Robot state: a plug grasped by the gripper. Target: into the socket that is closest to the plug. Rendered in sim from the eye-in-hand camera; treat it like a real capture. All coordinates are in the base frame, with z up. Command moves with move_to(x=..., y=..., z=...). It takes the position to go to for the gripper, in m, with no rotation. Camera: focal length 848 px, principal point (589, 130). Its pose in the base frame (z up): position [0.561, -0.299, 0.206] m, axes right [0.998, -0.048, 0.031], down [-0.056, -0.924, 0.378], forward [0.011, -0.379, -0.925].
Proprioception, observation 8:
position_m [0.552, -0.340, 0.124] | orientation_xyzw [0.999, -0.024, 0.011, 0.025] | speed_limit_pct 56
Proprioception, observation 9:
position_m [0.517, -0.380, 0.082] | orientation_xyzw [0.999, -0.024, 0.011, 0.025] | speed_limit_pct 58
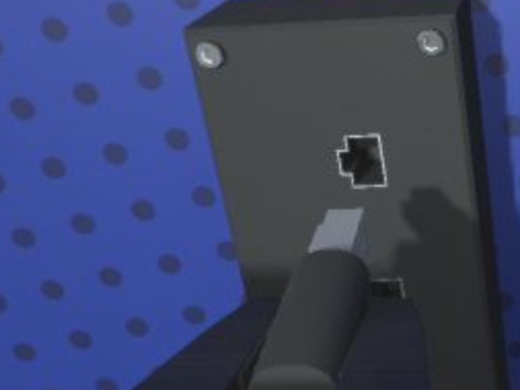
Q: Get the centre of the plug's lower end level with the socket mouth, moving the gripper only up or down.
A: move_to(x=0.517, y=-0.380, z=0.049)
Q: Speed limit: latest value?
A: 58%
